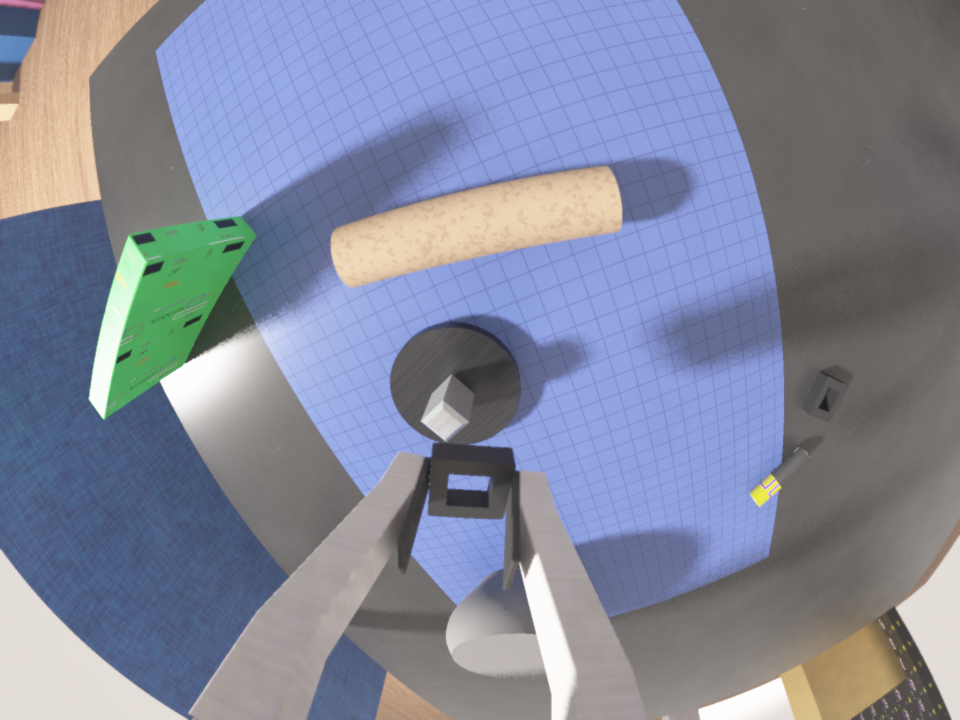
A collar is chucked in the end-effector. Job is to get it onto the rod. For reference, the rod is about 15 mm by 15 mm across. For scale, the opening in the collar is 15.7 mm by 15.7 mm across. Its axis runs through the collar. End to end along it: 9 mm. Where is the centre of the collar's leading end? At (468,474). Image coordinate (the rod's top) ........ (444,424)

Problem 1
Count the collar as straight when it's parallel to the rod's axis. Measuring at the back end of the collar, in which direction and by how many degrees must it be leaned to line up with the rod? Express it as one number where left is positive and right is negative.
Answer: +7.7°
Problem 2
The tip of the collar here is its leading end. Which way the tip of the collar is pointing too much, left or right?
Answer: It points too much to the left.
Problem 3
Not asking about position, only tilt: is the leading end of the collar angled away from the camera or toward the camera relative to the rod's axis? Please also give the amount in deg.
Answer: toward, 0.8 degrees
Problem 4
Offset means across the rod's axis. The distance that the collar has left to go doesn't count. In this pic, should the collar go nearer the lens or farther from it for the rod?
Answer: Nearer
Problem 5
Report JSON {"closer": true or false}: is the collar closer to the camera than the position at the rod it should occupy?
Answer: {"closer": false}
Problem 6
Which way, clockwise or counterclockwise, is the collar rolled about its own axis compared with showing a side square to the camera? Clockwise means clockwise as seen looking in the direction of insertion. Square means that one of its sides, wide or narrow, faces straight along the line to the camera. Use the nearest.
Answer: clockwise
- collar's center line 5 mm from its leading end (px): (469,483)
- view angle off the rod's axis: 33.7 degrees
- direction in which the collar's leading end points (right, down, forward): [-0.06, -0.42, 0.91]
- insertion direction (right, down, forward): [0.07, -0.38, 0.92]
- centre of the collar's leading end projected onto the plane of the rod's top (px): (475,433)
